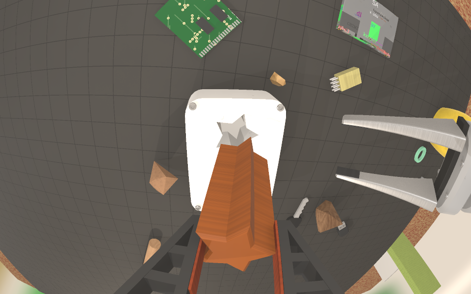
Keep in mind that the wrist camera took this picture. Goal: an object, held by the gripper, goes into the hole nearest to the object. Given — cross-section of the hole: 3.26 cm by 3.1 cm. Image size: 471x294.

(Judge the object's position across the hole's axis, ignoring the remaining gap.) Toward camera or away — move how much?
4.7 mm away from the camera.

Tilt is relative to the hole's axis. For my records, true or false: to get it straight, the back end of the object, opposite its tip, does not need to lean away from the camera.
False

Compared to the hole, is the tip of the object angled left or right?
Right.

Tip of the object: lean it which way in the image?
Left

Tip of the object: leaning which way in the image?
Right
